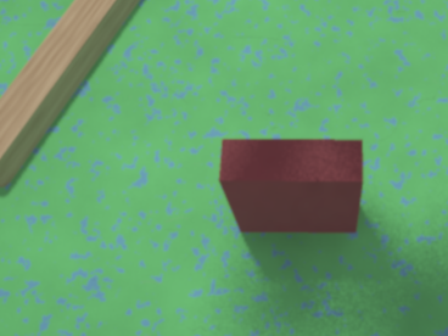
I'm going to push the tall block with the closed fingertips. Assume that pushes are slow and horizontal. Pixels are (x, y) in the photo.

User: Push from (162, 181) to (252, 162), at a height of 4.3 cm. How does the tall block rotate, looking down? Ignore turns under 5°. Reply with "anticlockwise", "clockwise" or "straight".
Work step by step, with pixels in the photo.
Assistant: In the photo, it goes mostly right.
The center of mass is at (295, 190). Projected to the push's height, it's at (294, 184).
The push's line passes above the center of mass.
Pushing right, above the center of mass, turns it clockwise.
Answer: clockwise
